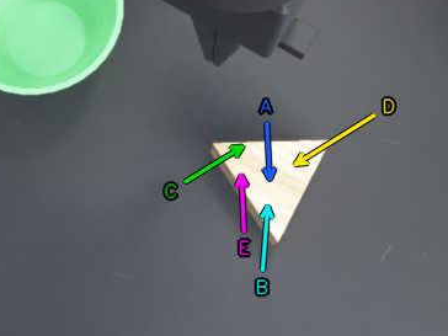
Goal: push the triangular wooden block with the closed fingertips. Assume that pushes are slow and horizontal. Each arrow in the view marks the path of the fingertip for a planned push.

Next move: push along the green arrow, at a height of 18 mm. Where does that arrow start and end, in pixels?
From [185, 181] to [242, 146]

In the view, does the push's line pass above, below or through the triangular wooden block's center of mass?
Above it

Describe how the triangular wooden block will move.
It slides, and turns clockwise by about 30° (seen from above).
